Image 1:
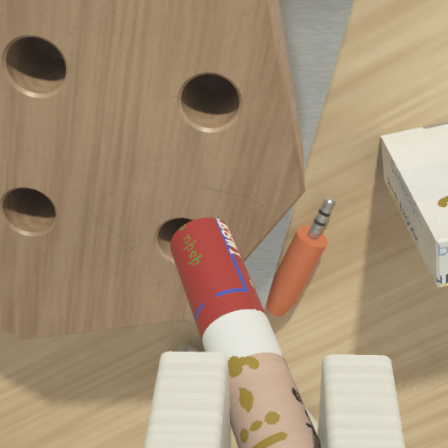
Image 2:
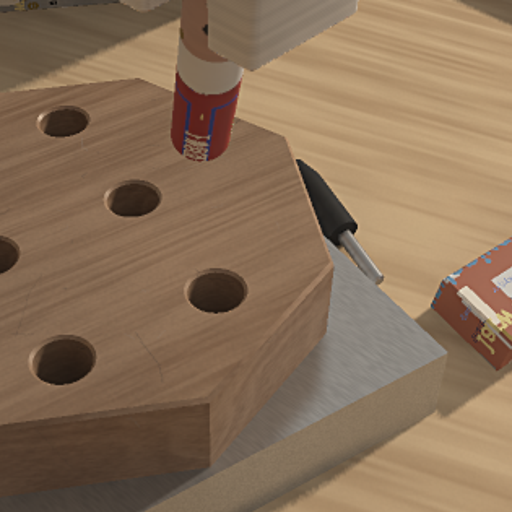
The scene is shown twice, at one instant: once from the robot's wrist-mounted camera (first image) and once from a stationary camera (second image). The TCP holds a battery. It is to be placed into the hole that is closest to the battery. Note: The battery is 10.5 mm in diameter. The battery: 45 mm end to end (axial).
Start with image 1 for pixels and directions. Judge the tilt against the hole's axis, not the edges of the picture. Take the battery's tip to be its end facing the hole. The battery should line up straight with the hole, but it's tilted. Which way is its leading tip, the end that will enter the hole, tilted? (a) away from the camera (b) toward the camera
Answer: b
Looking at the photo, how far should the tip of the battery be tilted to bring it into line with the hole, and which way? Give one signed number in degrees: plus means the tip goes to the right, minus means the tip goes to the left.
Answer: 22°
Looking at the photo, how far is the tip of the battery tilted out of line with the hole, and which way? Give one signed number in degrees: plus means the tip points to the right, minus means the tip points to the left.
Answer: -22°
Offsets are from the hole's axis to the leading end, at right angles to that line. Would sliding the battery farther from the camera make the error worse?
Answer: Yes
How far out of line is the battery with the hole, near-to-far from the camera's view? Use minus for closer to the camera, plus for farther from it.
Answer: +4.5 mm
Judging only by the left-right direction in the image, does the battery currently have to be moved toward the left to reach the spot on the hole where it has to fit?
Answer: Yes
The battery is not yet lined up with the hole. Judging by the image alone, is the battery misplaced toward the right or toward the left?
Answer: Toward the right
